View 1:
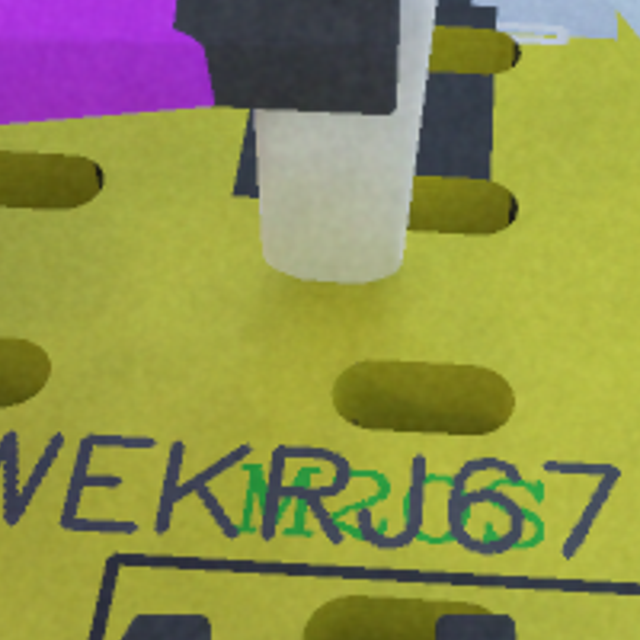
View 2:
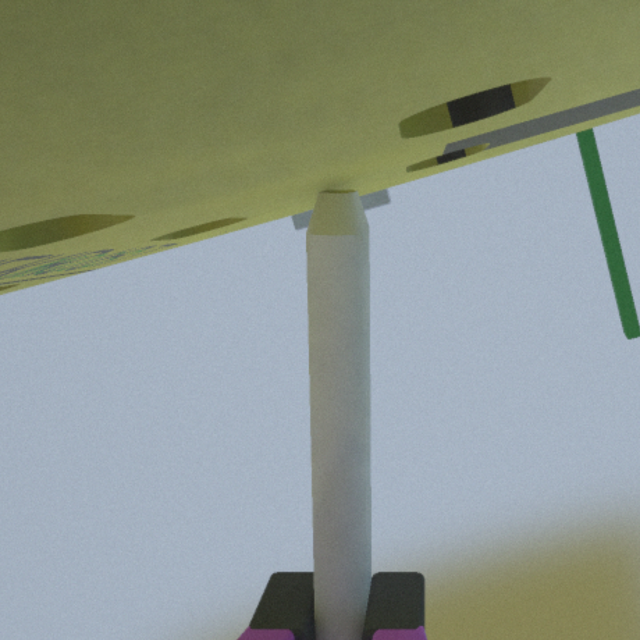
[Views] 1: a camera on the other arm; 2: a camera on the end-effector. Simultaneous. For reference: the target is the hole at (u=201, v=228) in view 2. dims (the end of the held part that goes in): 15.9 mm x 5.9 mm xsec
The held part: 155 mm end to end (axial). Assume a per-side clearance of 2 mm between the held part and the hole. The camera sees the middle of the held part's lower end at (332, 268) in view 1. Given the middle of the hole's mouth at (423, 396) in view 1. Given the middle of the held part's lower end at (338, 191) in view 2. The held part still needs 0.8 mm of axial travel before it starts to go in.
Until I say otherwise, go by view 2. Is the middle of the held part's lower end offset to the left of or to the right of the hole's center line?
right

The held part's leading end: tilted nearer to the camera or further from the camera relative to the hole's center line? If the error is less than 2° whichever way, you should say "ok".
nearer

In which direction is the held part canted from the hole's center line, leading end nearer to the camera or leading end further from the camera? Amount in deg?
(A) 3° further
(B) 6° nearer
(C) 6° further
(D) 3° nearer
B

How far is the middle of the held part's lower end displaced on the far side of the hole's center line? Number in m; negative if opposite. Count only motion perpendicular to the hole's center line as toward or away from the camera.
-0.0138

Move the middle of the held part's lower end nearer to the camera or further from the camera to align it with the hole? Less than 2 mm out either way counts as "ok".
further
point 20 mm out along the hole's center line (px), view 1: (429, 267)
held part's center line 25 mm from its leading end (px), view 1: (336, 151)
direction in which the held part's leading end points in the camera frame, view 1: [-0.09, 0.39, 0.92]
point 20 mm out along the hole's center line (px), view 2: (253, 389)
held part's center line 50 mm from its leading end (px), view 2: (344, 620)
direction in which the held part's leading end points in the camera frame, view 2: [0.01, -0.97, -0.26]
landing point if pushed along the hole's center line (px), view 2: (336, 184)
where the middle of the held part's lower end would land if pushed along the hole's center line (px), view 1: (332, 272)

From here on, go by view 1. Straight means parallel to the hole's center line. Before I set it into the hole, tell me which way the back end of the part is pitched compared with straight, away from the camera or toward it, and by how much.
Toward the camera by 16°

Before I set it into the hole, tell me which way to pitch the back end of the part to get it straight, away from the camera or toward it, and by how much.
Away from the camera by 16°

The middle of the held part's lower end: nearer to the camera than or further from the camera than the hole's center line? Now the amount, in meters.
further, 0.0184 m

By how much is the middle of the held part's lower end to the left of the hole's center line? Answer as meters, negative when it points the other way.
+0.0102

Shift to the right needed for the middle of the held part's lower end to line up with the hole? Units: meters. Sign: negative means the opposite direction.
+0.0102
